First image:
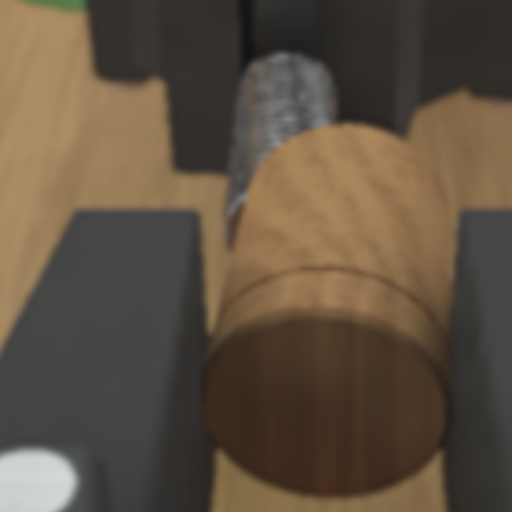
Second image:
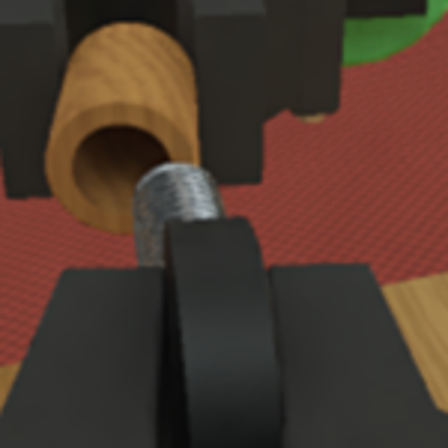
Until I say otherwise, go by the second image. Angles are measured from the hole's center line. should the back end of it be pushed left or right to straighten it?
left
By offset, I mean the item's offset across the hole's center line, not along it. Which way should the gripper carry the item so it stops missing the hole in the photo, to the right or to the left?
It should carry it to the left.
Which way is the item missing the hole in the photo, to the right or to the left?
It's missing it to the right.
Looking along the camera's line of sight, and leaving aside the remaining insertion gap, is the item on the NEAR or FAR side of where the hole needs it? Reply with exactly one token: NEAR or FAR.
FAR
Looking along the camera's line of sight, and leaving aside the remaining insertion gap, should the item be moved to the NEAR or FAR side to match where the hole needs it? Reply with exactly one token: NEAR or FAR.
NEAR
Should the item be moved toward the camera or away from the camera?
toward the camera
